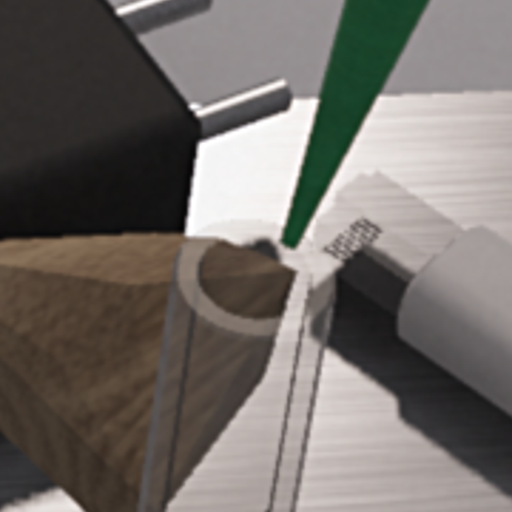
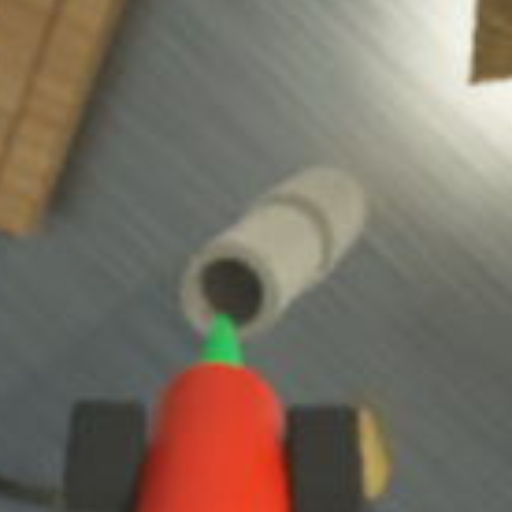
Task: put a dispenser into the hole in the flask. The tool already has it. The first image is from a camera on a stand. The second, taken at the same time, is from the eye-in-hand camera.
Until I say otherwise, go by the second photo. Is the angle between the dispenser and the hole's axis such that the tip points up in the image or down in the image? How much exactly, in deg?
5° up
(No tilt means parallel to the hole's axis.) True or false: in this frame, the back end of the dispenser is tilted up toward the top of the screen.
False
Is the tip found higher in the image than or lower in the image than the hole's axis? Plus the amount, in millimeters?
2.9 mm lower
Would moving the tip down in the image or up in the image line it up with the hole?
Up
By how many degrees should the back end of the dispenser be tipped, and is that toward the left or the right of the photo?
10°, toward the left.
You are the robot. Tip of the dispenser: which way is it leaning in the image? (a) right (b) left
b
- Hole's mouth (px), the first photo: (254, 276)
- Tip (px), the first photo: (289, 242)
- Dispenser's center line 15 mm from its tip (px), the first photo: (338, 119)
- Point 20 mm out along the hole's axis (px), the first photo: (279, 122)
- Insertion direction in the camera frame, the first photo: [-0.09, 0.70, 0.71]
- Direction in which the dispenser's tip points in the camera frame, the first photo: [-0.26, 0.73, 0.63]
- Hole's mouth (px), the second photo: (228, 293)
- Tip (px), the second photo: (221, 321)
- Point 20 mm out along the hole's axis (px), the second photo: (201, 317)
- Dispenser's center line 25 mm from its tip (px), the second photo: (219, 373)
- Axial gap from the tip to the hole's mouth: 6.5 mm
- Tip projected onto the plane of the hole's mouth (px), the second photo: (229, 313)
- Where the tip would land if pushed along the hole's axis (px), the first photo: (281, 291)
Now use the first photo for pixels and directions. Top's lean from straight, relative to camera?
6° away from the camera.
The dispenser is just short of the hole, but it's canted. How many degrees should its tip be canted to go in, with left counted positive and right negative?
-9°
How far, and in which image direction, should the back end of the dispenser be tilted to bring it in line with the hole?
9° to the left
